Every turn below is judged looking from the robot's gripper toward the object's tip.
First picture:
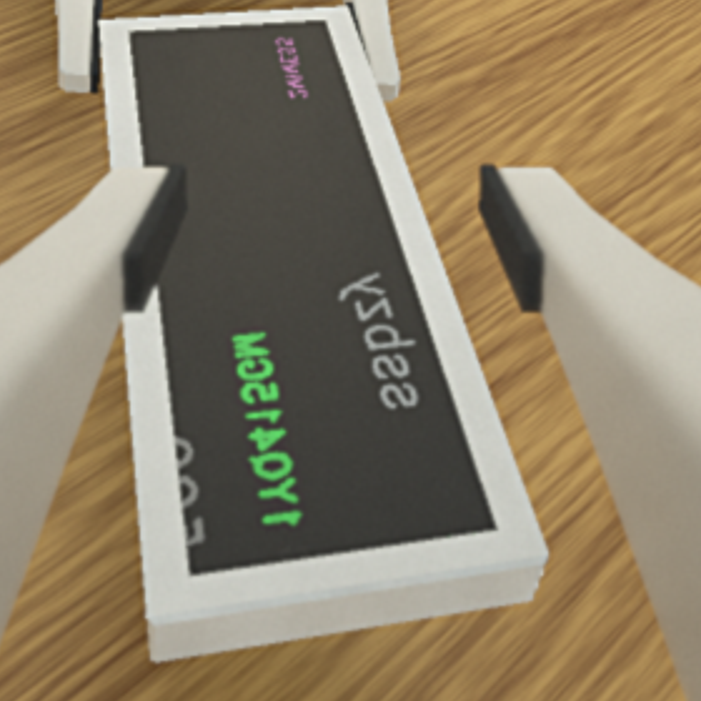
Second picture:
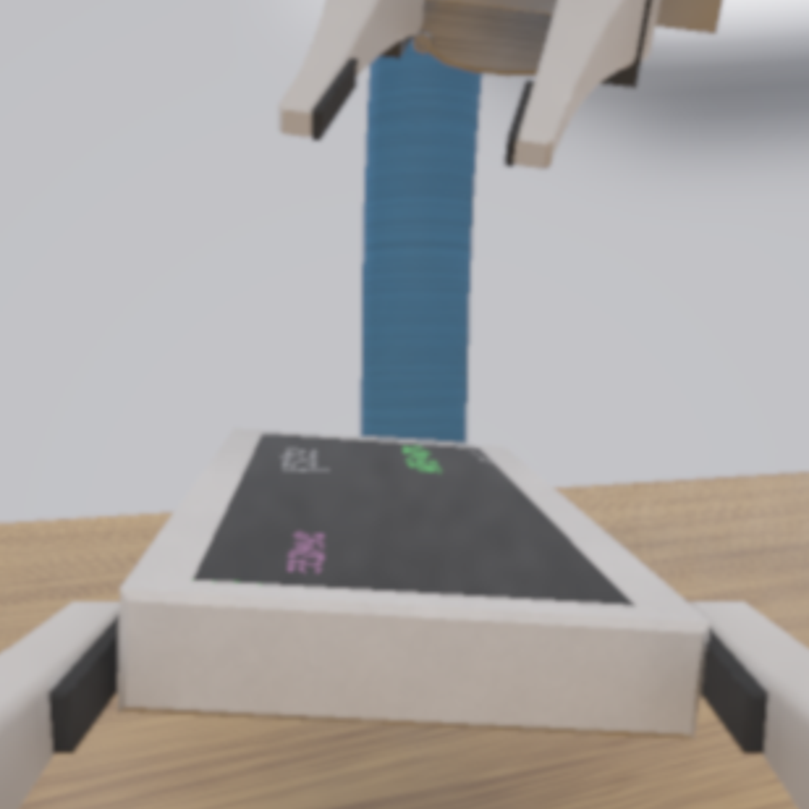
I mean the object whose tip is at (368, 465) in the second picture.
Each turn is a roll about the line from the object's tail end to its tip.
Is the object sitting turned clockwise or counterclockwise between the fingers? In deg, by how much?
4 degrees clockwise

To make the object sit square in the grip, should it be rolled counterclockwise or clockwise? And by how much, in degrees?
4 degrees counterclockwise
